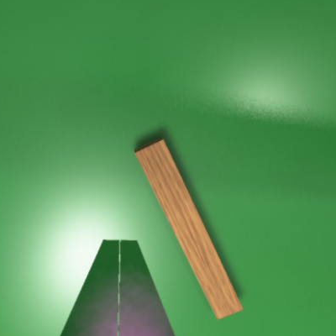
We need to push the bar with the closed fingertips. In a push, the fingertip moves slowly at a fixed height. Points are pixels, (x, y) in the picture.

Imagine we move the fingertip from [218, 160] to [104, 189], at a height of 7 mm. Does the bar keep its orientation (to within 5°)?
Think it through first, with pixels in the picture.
In the picture, it goes mostly left.
The center of mass is at [191, 233].
The push's line passes above the center of mass.
Pushing left, above the center of mass, turns it counterclockwise.
Answer: No
